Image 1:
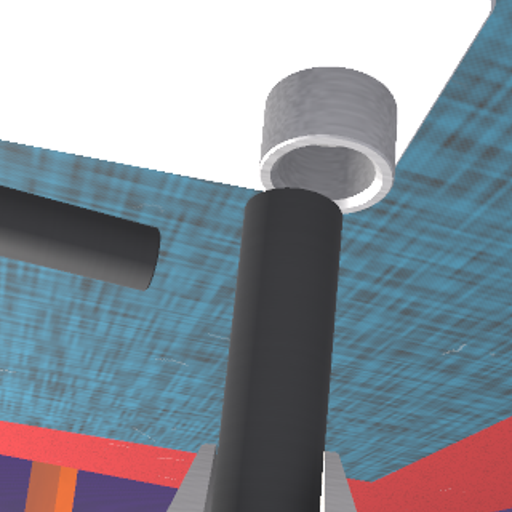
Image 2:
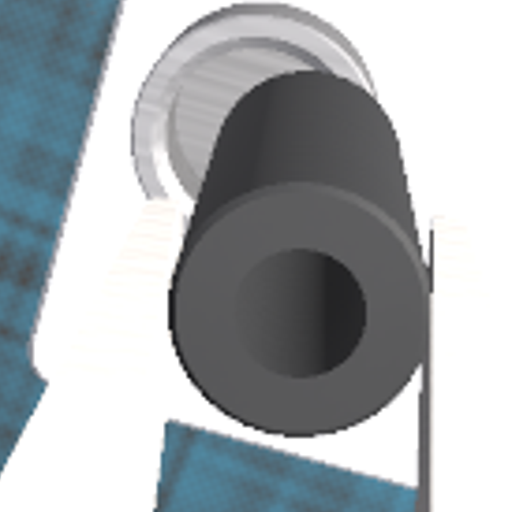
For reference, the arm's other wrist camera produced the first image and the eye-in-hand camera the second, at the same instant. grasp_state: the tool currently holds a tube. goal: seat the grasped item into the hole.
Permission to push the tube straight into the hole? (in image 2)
Not yet. Move the tube 6 mm left and 1 mm toward the top of the picture. Then guide it straight in.

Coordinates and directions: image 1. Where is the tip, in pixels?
(293, 215)

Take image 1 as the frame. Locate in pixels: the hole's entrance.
(326, 179)

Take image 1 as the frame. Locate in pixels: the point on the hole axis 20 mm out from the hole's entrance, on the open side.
(319, 272)

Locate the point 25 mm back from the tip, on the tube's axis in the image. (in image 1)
(282, 336)

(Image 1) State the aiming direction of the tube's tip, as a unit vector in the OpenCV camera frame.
[0.09, -0.96, 0.26]

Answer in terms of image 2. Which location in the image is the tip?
(307, 163)

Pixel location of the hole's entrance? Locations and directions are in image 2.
(255, 140)

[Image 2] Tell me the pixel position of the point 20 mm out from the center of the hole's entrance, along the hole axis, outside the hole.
(245, 174)

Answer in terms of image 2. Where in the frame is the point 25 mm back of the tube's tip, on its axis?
(305, 212)

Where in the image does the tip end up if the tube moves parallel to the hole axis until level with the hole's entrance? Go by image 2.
(309, 148)

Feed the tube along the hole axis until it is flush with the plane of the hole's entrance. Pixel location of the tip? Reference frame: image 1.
(296, 175)
